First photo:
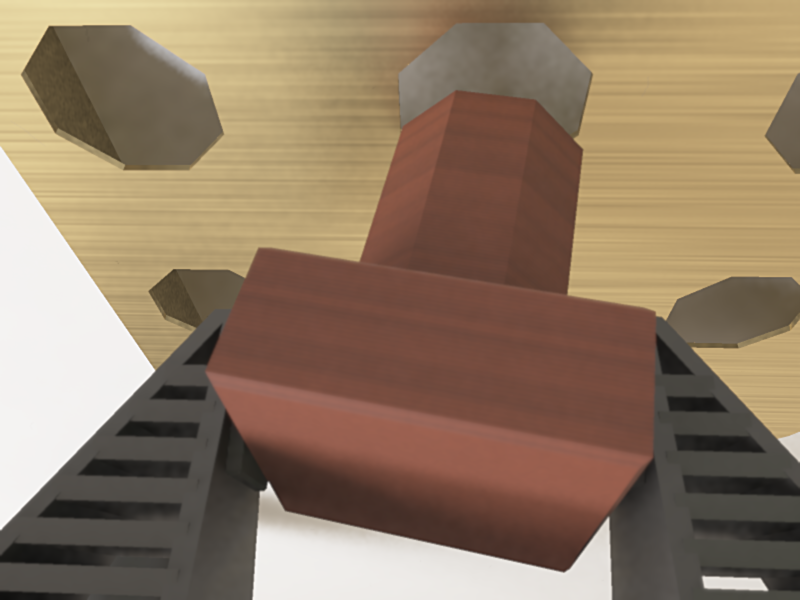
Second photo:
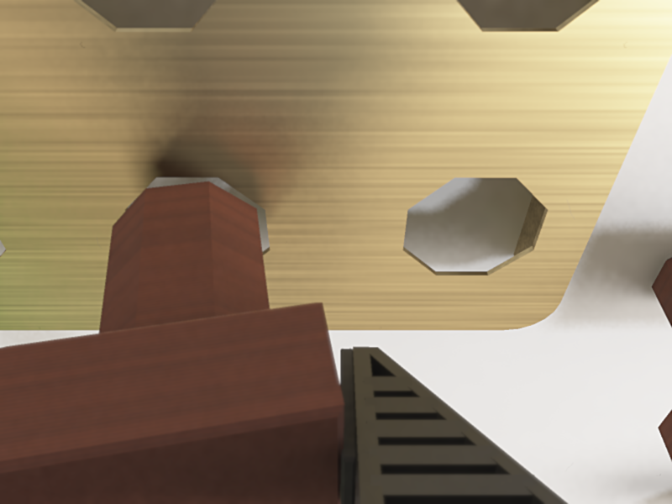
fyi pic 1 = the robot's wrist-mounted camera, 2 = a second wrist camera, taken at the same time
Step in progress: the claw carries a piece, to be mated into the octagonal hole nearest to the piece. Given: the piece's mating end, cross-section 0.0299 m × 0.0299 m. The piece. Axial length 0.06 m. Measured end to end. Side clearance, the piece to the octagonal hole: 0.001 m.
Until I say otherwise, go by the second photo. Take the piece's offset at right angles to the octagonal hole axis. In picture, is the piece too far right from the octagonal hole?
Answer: No

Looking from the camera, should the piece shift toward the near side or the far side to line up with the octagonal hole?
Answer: Far side

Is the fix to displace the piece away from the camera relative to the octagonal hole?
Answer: Yes

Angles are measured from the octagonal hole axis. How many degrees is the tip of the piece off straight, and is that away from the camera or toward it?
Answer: 4°, away from the camera

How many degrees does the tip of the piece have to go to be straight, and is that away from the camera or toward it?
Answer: 4°, toward the camera

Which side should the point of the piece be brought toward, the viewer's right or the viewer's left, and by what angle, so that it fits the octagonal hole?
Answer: The viewer's right, 10°

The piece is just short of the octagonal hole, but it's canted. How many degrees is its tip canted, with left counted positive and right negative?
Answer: +10°
